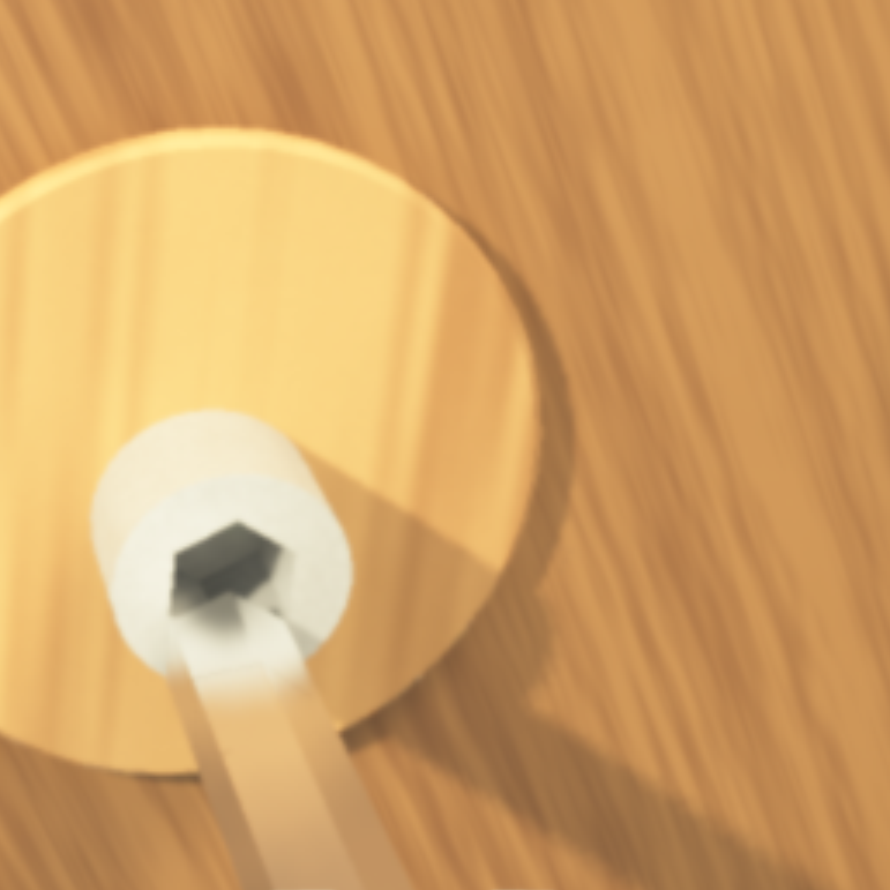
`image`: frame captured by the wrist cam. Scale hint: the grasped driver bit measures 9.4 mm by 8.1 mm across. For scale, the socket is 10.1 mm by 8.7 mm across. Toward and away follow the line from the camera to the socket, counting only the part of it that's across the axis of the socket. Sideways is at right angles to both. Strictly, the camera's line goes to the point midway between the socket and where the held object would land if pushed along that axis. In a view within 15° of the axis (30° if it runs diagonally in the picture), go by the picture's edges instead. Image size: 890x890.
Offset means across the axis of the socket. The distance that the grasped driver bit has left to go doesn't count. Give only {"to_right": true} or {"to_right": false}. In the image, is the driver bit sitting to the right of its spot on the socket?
{"to_right": false}
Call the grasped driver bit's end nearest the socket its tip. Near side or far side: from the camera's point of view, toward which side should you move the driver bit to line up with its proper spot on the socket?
Near side
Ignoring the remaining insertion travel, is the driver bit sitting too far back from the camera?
Yes.
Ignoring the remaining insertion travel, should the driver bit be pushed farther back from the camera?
No.
